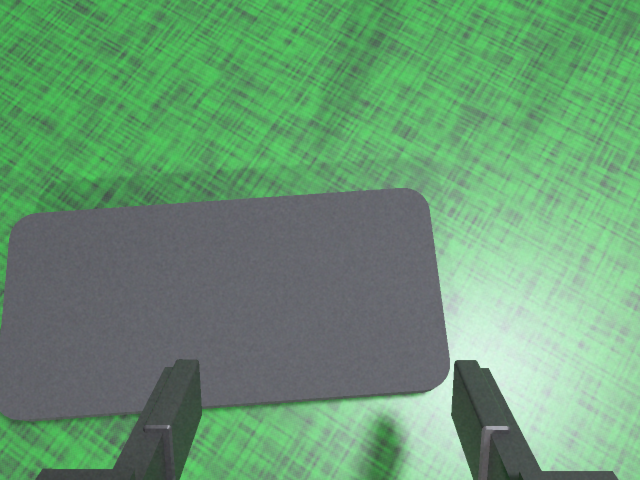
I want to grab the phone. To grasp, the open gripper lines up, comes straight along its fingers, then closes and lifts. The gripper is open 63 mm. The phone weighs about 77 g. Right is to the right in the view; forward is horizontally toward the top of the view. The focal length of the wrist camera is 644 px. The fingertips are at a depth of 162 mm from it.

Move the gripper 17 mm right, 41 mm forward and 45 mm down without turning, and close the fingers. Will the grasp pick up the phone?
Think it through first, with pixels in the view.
Open fingertips: (283, 278) and (470, 278)
Their height above the table: 13 mm
Way in: a finger hits the phone at (269, 298).
Answer: No
